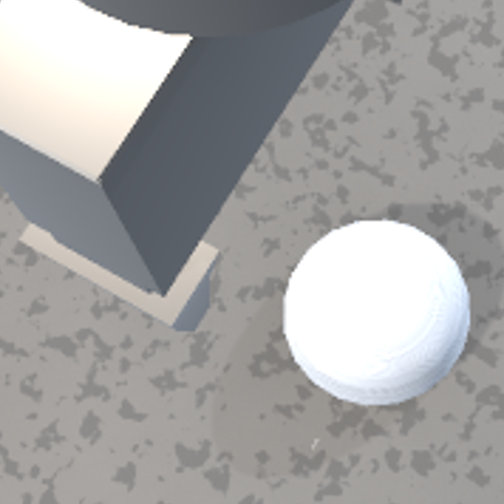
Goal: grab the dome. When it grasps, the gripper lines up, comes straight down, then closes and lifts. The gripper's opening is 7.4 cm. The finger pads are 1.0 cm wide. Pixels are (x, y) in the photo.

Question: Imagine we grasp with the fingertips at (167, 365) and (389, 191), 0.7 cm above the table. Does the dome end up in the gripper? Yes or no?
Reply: No
